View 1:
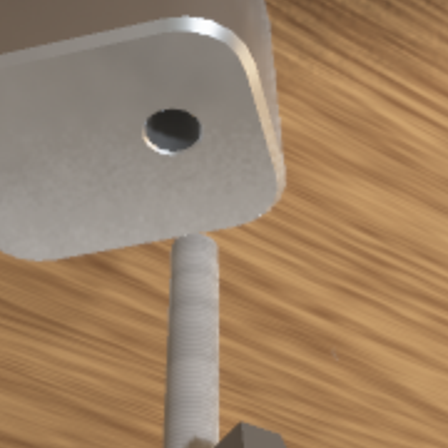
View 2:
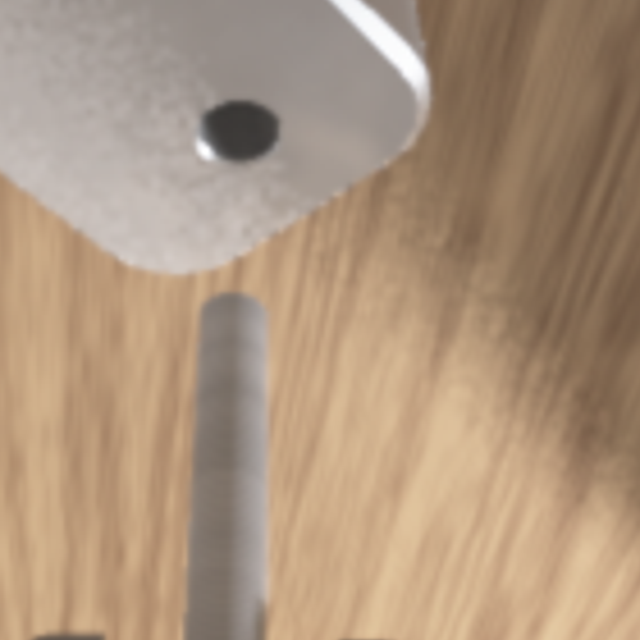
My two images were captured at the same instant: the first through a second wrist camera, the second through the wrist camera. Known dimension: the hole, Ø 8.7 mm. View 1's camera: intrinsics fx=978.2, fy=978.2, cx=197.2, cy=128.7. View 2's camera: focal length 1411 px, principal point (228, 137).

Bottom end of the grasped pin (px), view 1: (194, 247)
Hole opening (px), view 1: (172, 132)
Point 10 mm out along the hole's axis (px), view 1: (171, 176)
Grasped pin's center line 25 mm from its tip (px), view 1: (191, 403)
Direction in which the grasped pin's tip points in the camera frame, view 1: [0.01, -0.66, 0.75]
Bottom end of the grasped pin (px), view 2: (233, 312)
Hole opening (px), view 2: (239, 134)
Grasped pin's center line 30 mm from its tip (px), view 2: (225, 587)
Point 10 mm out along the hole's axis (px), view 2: (239, 198)
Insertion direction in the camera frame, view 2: [0.00, -0.65, 0.76]
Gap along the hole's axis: 21.7 mm
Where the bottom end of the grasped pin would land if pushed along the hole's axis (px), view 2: (233, 163)
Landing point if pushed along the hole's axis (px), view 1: (194, 144)
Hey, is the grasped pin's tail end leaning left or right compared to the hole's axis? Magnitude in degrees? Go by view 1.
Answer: Left, 1°
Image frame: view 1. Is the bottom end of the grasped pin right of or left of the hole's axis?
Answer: Right
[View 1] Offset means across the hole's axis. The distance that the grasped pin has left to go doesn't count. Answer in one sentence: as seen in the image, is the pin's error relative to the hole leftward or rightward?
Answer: Its error is rightward.
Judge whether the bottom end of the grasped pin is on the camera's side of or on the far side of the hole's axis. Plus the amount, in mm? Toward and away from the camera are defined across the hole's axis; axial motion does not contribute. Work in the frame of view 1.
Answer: Far side, 2.4 mm
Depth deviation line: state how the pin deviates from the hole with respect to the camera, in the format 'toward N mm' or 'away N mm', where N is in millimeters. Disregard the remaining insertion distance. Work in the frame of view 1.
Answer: away 2.4 mm
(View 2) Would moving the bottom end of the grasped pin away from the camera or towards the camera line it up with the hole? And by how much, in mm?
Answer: Towards, 4.1 mm
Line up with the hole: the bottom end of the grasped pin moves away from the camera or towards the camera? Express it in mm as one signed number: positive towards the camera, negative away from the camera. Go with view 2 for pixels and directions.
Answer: 4.1
